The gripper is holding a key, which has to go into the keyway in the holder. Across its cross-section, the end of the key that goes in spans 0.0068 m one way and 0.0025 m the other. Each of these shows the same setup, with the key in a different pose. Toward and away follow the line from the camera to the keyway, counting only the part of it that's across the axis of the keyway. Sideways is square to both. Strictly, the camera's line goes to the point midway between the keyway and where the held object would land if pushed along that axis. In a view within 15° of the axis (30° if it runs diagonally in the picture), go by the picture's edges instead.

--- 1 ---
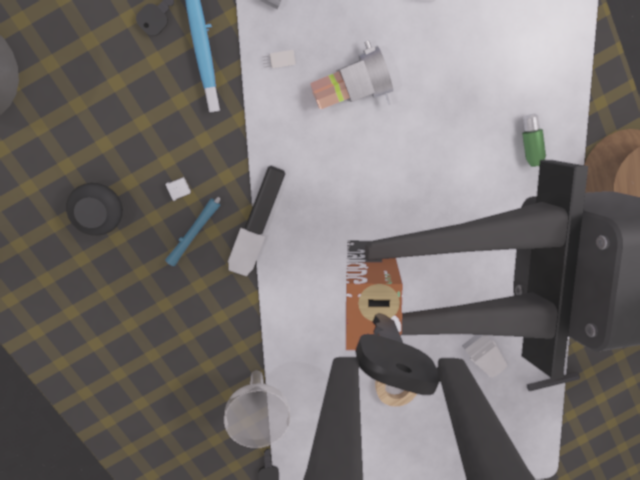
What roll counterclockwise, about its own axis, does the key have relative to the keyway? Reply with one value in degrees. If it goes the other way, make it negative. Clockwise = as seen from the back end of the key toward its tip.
-19
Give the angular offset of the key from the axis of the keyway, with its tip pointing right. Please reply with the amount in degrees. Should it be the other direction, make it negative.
-5
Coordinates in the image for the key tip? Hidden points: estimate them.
(380, 317)

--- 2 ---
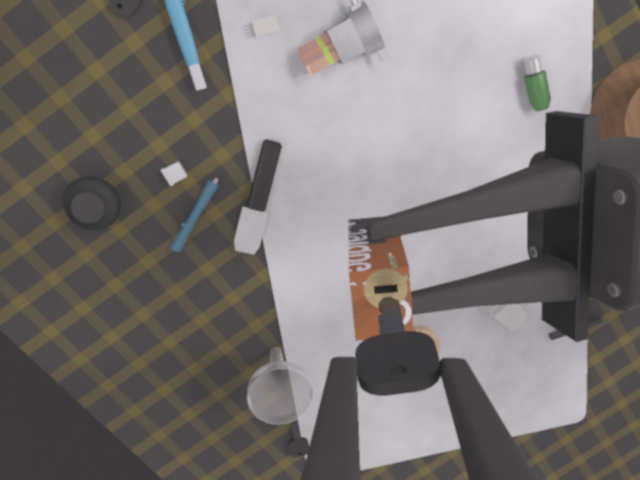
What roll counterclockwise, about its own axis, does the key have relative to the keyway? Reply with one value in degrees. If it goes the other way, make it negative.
+4
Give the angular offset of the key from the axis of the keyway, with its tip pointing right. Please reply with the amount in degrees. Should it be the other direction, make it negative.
0
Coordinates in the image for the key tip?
(387, 300)

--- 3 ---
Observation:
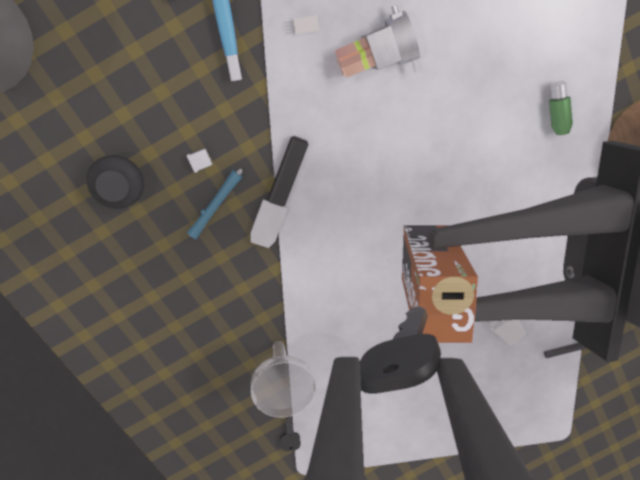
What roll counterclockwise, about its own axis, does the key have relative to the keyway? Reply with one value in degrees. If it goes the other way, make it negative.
+22
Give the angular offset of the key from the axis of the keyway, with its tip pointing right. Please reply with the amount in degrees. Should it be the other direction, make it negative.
+15
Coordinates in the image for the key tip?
(417, 310)

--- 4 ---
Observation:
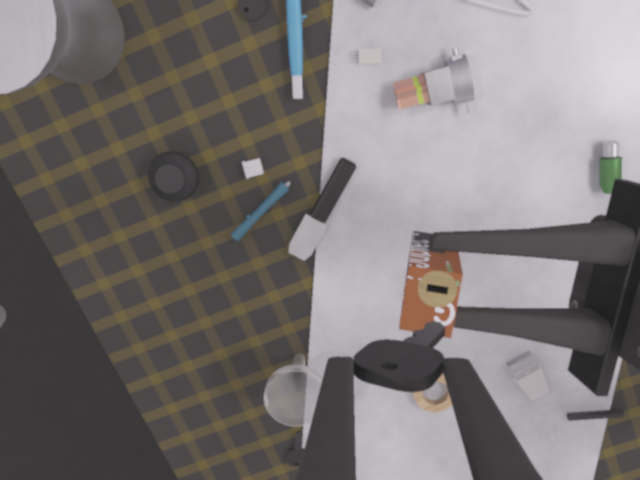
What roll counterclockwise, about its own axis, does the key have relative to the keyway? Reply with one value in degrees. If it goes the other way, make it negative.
+6
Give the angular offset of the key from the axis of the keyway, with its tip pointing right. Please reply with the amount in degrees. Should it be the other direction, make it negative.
+19
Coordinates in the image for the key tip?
(436, 325)

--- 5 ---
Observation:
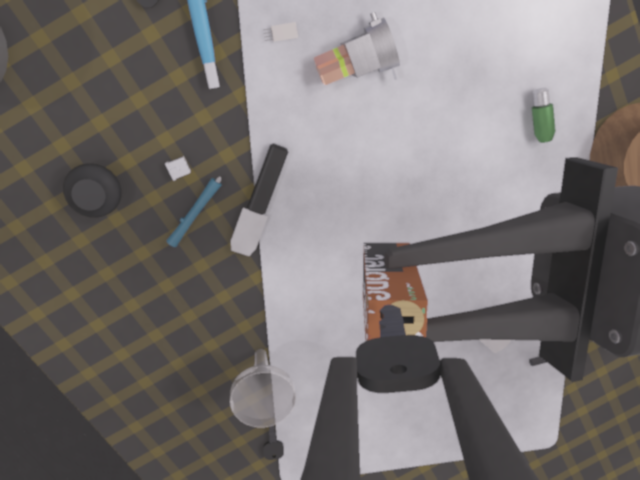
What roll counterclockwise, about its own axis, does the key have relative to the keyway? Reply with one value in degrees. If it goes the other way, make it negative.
+7
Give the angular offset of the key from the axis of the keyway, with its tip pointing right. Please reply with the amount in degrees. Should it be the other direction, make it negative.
0
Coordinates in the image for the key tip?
(388, 308)
